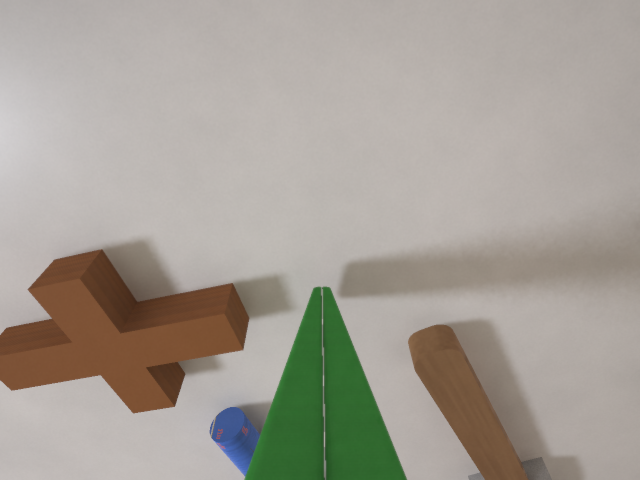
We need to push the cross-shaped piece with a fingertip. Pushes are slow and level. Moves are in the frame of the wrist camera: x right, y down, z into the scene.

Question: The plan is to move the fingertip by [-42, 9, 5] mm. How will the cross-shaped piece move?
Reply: It slides along with almost no turn.

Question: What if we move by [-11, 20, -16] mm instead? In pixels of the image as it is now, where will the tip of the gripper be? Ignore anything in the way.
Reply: [285, 375]

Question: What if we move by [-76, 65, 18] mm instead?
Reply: [121, 462]
